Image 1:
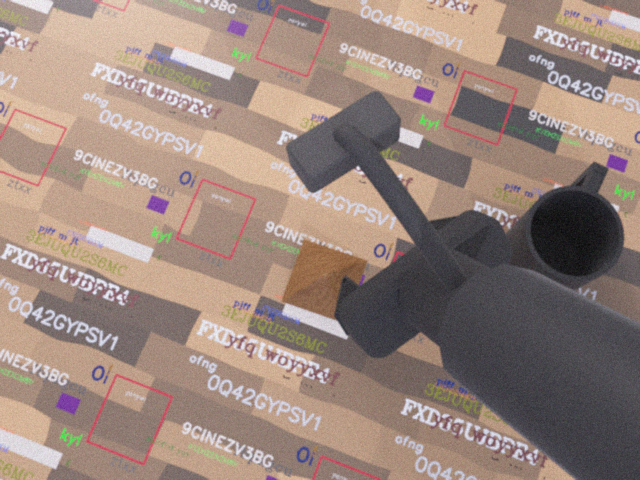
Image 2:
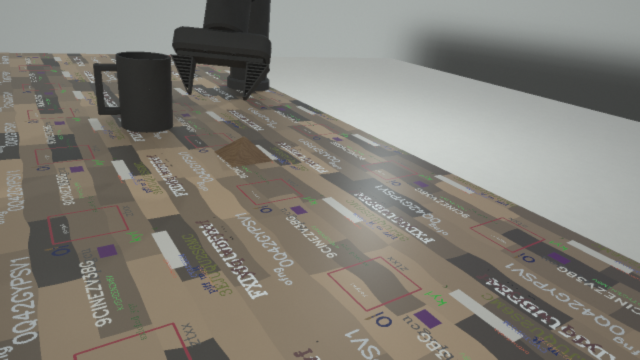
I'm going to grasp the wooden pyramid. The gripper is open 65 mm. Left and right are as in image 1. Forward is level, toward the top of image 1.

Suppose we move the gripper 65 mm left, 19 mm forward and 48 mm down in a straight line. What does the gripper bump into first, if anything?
Nothing
